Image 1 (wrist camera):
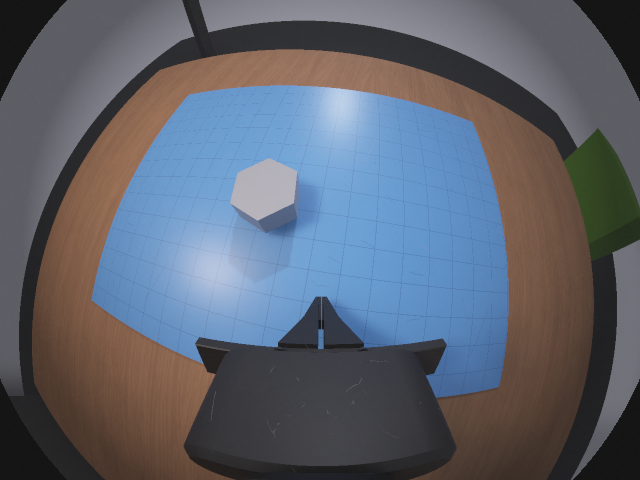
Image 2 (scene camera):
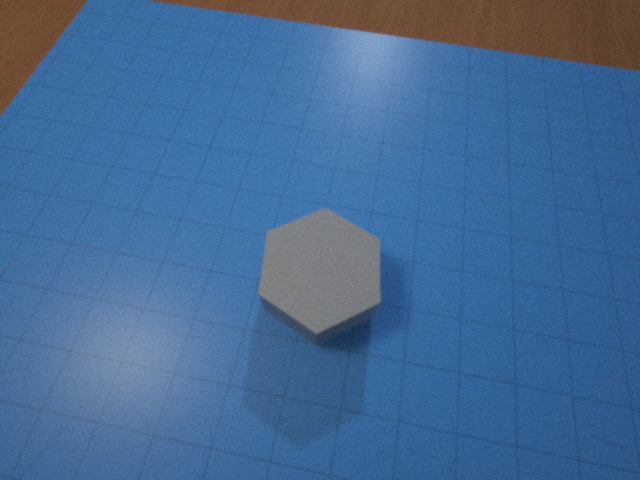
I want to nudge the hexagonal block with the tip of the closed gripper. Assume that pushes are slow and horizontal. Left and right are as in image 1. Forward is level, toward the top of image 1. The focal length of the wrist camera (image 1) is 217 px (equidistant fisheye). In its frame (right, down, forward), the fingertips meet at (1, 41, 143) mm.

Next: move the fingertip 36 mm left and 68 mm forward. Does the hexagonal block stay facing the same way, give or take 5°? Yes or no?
Yes

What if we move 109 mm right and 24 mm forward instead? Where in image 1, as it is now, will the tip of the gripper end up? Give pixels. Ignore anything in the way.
(456, 262)

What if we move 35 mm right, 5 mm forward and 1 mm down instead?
(371, 292)
